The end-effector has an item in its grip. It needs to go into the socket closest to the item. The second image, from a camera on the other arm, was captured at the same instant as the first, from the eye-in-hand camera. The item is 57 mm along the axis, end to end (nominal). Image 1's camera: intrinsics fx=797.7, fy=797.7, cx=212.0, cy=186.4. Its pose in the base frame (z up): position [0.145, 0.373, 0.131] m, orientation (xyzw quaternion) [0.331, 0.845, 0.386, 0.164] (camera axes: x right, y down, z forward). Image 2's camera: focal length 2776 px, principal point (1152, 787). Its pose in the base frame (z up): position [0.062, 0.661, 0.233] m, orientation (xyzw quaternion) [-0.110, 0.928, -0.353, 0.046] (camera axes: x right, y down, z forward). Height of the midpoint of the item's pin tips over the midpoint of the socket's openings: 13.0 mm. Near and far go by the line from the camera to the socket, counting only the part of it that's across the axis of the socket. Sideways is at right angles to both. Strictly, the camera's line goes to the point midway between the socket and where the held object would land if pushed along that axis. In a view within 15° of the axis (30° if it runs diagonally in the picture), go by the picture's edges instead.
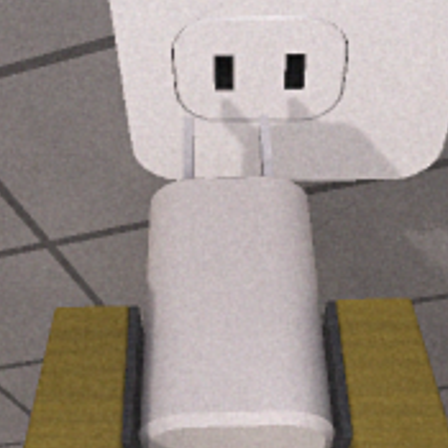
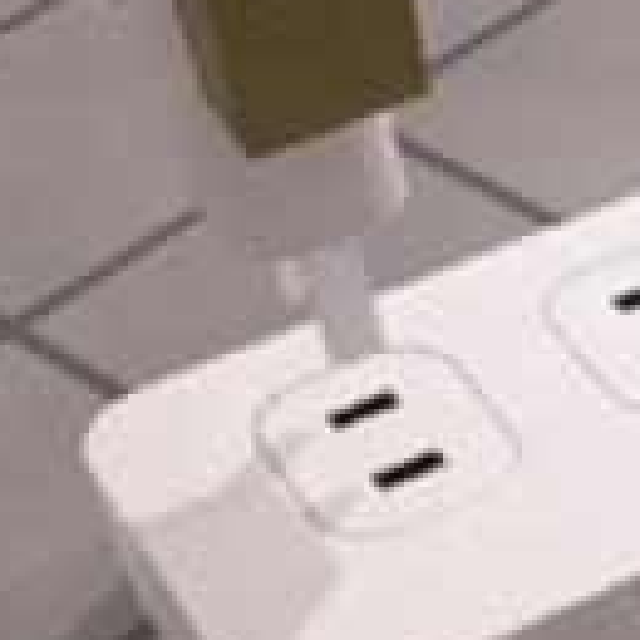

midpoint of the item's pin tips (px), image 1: (226, 126)
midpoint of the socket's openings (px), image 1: (259, 72)
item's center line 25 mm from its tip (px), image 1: (230, 246)
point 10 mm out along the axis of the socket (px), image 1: (260, 111)
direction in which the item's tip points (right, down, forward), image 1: [-0.01, -0.77, 0.64]
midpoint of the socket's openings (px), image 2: (386, 439)
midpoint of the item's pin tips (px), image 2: (335, 325)
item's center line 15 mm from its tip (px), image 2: (303, 219)
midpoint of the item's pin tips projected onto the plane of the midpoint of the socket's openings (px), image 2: (360, 414)
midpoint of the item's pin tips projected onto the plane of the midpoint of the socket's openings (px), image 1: (227, 75)
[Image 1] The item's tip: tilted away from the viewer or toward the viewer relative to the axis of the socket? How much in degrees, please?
toward, 1°
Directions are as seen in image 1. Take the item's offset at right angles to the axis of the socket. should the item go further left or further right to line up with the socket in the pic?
further right
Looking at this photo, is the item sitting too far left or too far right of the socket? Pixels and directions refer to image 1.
It's sitting too far left.
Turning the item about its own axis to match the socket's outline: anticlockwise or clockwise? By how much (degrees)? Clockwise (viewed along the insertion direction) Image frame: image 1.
0°
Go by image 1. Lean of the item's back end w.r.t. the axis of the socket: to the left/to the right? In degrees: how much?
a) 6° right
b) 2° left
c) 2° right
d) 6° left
c
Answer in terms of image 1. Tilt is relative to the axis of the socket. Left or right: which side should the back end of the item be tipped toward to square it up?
Left
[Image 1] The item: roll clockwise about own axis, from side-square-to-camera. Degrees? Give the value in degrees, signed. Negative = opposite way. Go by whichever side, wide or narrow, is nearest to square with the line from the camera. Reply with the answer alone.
0
